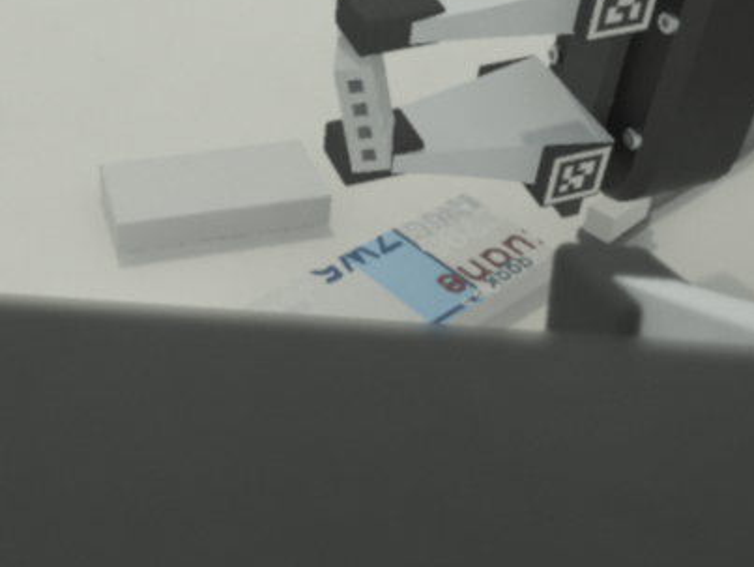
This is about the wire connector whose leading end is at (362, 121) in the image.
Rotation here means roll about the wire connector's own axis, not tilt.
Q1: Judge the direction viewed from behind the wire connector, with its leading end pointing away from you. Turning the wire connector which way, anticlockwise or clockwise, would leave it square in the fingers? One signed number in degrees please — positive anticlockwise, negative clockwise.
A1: 14.3
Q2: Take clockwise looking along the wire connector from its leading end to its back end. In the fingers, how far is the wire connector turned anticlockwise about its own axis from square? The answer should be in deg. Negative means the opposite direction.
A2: 14.3
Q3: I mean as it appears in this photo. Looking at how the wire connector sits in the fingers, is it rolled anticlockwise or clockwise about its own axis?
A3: Anticlockwise
